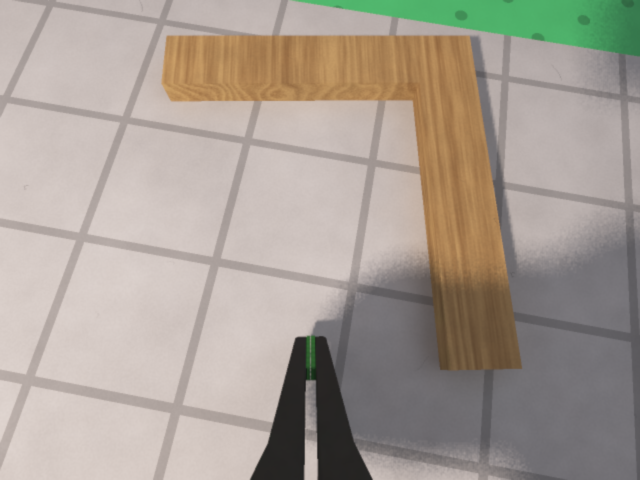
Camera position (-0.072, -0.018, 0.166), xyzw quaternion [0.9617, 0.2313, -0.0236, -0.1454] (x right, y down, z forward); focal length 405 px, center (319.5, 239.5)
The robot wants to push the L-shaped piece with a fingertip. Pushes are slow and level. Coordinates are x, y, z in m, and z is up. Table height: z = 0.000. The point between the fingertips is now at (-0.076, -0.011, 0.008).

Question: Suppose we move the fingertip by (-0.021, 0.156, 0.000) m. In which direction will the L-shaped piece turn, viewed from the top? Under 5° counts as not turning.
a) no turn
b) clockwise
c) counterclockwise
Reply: a
